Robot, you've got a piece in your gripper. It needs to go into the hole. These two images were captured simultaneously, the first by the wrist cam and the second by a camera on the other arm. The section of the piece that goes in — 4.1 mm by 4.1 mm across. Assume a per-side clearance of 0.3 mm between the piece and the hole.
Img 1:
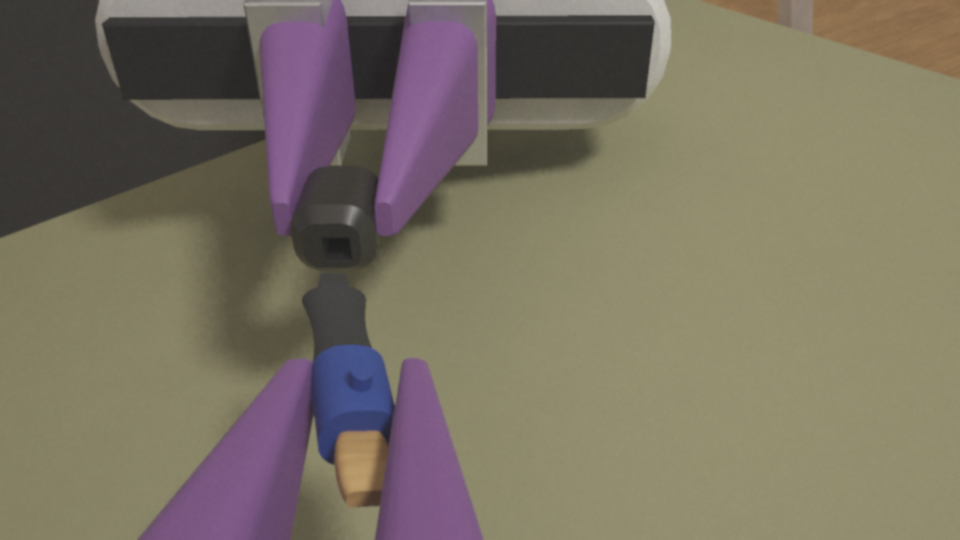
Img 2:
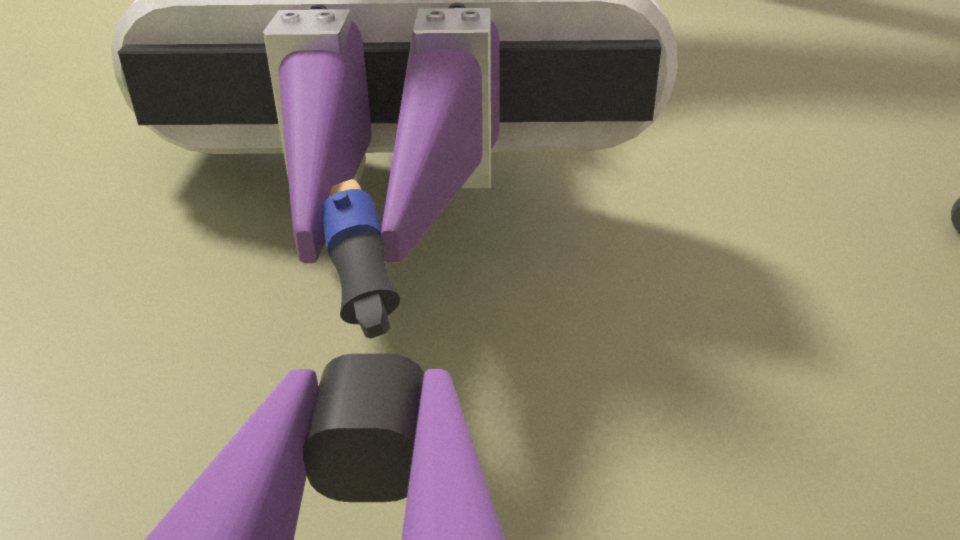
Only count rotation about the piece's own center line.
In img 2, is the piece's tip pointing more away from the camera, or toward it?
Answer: toward

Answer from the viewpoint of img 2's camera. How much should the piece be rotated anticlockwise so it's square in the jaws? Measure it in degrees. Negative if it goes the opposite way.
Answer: -13.2
